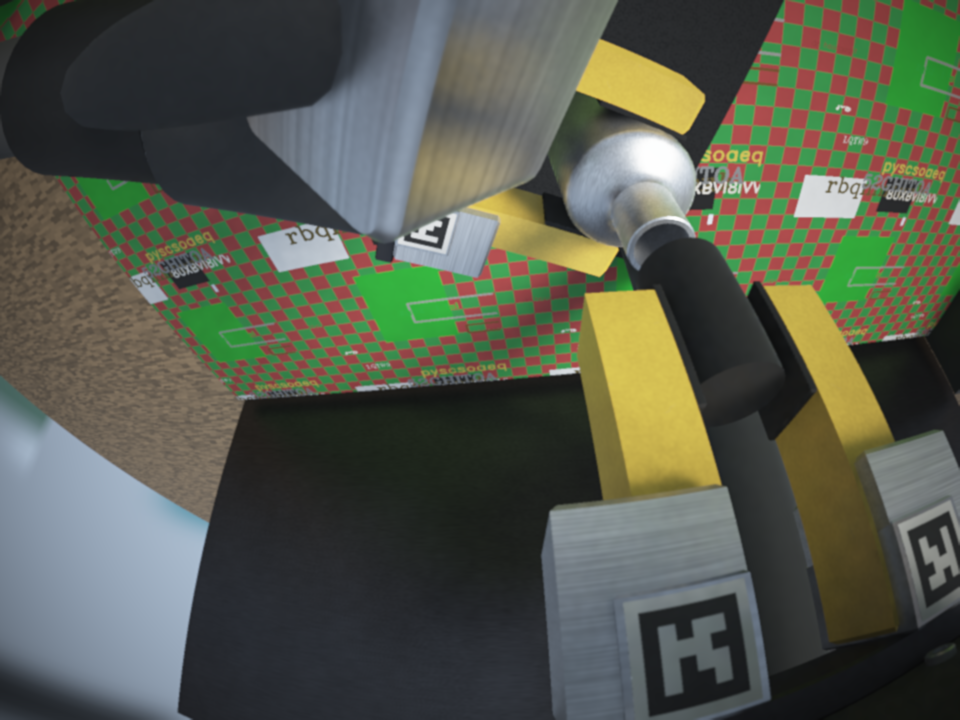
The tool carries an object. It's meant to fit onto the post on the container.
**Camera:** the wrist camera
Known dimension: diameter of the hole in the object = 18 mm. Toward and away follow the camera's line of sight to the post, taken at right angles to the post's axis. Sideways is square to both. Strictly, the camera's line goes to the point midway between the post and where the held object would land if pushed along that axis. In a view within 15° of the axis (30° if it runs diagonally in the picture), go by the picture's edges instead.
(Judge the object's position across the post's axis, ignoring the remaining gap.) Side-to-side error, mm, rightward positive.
1.0 mm

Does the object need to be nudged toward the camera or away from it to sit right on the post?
Away from it

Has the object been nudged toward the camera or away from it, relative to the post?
Toward it

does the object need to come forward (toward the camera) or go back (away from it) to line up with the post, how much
back, 1.3 mm
